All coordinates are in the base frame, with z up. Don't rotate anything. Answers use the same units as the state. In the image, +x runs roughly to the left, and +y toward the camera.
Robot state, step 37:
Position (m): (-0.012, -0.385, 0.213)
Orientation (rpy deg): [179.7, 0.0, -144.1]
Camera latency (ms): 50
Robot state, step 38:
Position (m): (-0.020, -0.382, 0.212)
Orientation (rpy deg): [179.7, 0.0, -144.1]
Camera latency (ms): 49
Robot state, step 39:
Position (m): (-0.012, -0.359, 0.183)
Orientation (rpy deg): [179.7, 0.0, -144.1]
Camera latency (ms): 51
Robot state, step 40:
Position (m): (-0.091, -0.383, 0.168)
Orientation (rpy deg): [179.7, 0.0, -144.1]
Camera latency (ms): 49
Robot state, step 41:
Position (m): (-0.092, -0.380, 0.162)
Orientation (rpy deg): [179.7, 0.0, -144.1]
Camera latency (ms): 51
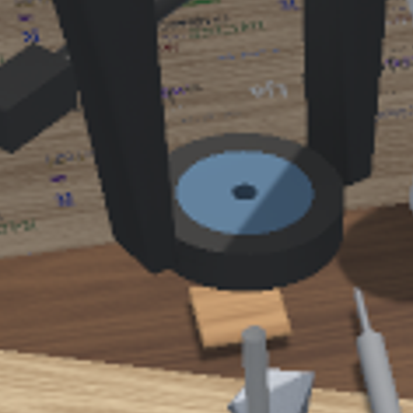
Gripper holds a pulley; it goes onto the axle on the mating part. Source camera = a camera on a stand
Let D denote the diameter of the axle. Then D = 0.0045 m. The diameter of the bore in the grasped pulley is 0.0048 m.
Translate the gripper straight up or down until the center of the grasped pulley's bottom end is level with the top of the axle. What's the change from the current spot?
(0.000, 0.000, -0.023)
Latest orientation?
[179.7, 0.0, -144.1]
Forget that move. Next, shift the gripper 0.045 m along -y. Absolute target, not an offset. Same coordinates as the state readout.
(-0.092, -0.425, 0.162)
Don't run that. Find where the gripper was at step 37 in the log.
(-0.012, -0.385, 0.213)
